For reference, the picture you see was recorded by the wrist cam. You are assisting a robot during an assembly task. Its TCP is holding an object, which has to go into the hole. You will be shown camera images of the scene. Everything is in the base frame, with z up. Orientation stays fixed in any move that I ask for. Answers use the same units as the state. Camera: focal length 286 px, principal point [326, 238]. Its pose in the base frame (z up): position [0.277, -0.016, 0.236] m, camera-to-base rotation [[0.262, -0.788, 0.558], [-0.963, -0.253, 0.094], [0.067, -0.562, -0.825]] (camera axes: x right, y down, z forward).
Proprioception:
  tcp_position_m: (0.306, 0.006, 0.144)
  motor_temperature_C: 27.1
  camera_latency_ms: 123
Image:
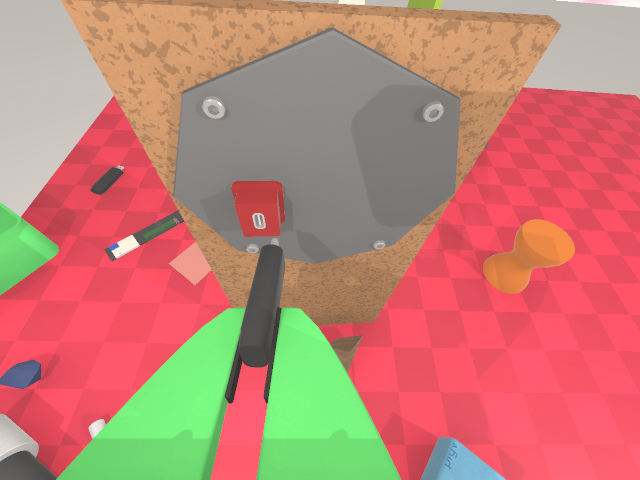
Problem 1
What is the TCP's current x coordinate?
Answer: 0.306

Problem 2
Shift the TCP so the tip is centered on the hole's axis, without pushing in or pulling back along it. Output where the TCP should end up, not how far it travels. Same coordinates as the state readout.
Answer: (0.304, 0.012, 0.150)
